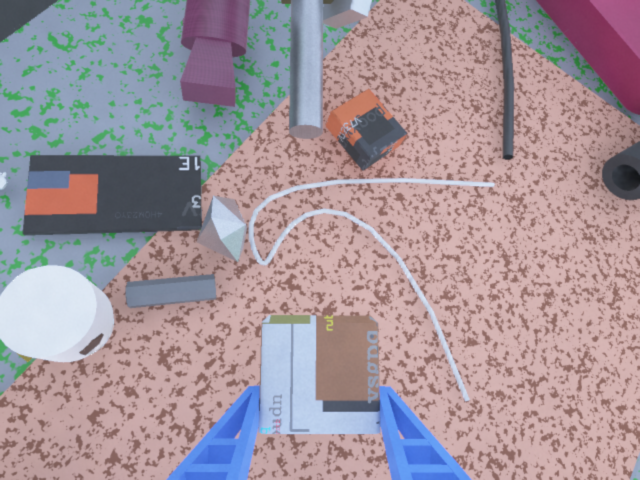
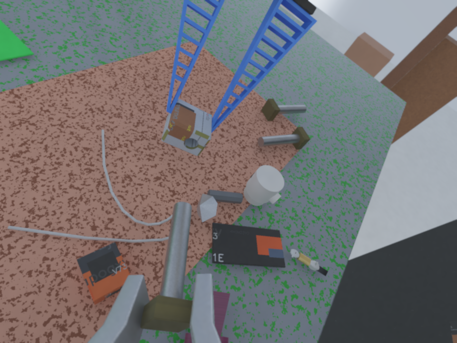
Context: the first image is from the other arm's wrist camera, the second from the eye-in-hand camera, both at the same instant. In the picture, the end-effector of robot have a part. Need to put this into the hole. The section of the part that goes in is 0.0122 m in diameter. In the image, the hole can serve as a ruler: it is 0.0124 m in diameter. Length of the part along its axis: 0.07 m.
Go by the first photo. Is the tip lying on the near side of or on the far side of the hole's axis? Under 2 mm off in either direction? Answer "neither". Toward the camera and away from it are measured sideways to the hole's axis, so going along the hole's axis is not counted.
neither
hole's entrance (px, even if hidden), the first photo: [304, 316]
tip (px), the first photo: [305, 132]
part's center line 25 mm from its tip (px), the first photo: [306, 68]
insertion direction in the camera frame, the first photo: [0.00, 0.98, -0.19]
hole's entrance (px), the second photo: [191, 143]
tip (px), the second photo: [182, 207]
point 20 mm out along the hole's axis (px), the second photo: [189, 160]
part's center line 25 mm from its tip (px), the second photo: [178, 241]
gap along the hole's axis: 64.9 mm
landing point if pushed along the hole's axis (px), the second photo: [191, 143]
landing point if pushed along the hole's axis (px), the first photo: [304, 316]
